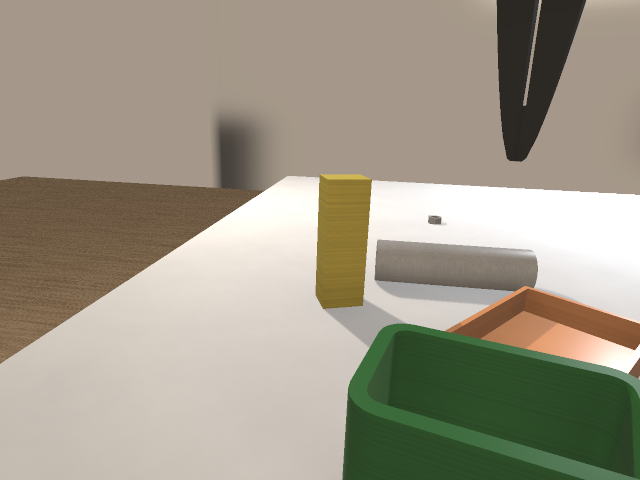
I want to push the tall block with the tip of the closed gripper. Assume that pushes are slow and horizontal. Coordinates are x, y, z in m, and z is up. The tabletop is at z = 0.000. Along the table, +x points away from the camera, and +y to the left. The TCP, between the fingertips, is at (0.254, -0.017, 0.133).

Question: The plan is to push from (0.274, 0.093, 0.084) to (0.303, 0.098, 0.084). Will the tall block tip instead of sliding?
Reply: Yes
